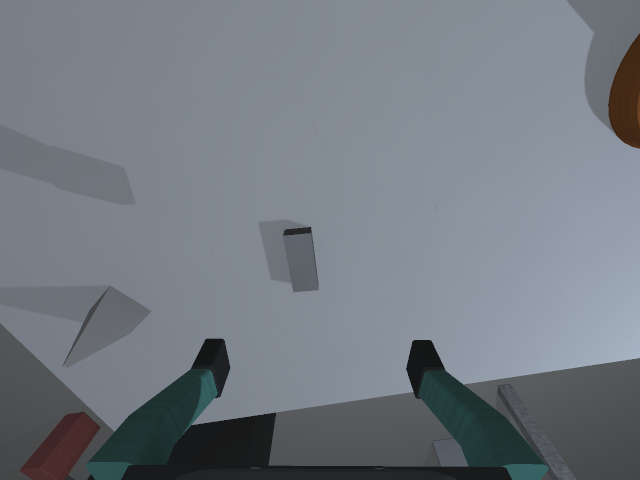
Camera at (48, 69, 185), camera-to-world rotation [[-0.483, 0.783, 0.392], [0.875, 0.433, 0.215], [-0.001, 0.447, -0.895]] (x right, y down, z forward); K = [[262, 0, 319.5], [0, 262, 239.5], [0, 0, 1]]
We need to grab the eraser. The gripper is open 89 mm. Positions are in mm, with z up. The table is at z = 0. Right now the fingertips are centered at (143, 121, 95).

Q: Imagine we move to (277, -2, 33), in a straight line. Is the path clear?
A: No

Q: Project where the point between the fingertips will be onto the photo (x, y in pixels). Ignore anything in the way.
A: (105, 339)
